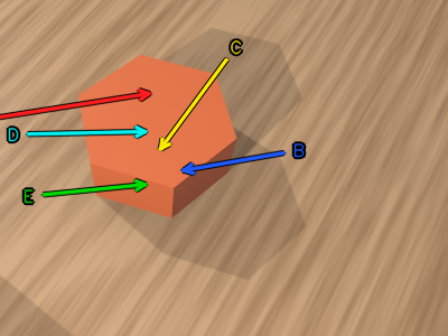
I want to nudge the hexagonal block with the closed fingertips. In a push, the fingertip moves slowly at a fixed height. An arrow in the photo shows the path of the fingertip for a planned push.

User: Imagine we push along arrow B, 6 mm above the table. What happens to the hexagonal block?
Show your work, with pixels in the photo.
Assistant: The push goes from (283, 153) to (183, 170).
In the photo, it goes mostly left.
The center of mass is at (155, 134). Projected to the push's height, it's at (155, 143).
The push's line passes below the center of mass.
Pushing left, below the center of mass, turns it clockwise.
Answer: It slides, and turns clockwise by about 25° (seen from above).
